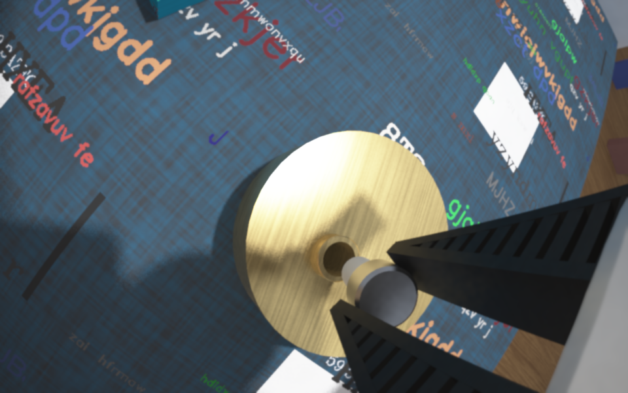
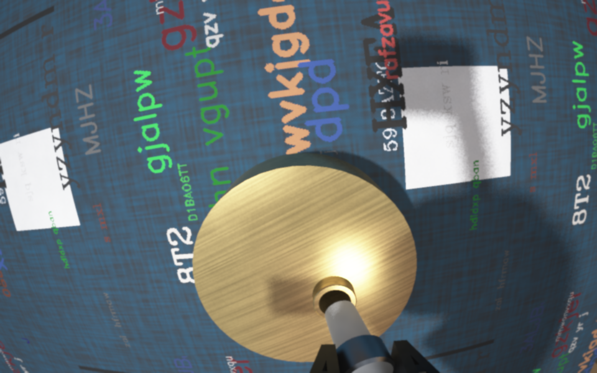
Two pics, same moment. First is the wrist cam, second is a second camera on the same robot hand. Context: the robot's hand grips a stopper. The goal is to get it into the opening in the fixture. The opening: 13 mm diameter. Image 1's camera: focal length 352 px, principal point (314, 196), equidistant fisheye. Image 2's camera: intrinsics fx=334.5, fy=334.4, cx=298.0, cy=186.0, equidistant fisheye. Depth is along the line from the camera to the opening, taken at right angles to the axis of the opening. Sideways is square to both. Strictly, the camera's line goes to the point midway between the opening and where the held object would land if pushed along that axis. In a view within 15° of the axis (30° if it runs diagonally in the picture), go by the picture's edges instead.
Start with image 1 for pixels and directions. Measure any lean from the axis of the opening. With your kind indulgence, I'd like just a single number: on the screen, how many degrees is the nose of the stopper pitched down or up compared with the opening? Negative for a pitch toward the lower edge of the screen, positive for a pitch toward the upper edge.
+7°
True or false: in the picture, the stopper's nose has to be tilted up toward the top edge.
False
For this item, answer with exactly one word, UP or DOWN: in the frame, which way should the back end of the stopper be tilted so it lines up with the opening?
UP
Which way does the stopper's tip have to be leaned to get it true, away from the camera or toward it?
Toward
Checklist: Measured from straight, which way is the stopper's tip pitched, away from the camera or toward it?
The tip is pitched 12° away from the camera.
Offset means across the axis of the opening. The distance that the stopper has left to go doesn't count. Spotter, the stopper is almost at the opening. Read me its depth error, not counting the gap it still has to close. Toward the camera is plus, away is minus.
-2.8 mm
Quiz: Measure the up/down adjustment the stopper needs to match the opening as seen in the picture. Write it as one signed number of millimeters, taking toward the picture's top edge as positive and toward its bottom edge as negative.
+2.1 mm
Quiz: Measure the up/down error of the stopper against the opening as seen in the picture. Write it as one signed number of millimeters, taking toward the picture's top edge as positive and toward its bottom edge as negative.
-2.1 mm
